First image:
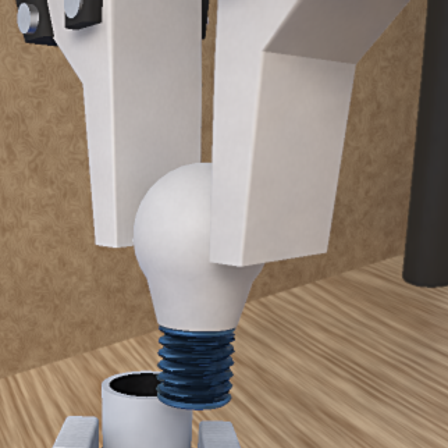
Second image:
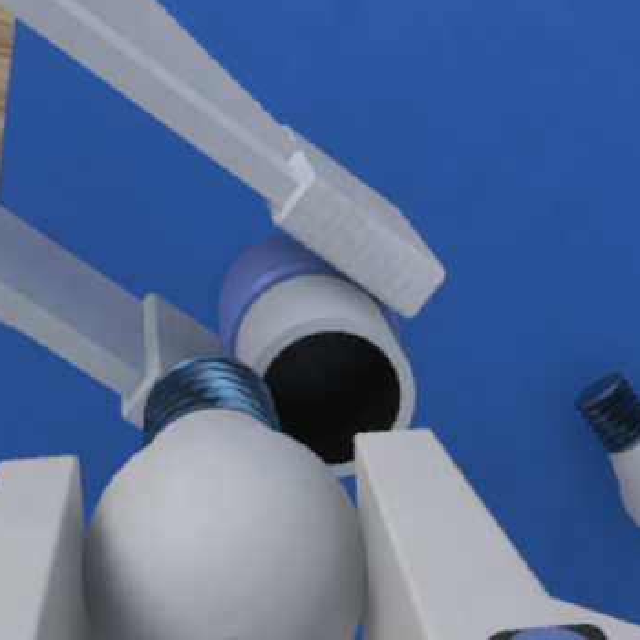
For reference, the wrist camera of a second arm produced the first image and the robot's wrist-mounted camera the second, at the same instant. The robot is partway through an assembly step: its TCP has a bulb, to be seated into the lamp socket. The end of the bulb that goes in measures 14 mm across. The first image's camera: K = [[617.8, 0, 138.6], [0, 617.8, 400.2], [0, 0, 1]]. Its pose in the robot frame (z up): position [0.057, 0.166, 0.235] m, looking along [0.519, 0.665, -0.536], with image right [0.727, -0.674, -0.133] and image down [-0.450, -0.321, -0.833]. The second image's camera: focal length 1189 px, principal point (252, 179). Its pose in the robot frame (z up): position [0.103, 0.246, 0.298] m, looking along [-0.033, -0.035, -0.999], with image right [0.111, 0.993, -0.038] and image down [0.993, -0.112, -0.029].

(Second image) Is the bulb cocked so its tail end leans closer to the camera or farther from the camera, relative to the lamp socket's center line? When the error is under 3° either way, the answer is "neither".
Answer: neither
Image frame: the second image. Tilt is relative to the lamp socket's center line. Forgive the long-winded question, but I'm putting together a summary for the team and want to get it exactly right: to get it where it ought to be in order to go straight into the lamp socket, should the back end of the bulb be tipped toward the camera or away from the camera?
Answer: Toward
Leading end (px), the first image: (193, 399)
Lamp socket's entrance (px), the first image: (147, 384)
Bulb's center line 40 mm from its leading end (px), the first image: (205, 165)
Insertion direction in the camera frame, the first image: [0.00, 0.94, 0.33]
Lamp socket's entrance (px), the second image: (329, 399)
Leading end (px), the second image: (208, 412)
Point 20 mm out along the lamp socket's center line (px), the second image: (359, 487)
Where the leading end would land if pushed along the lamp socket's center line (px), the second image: (208, 411)
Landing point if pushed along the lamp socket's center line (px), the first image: (193, 400)
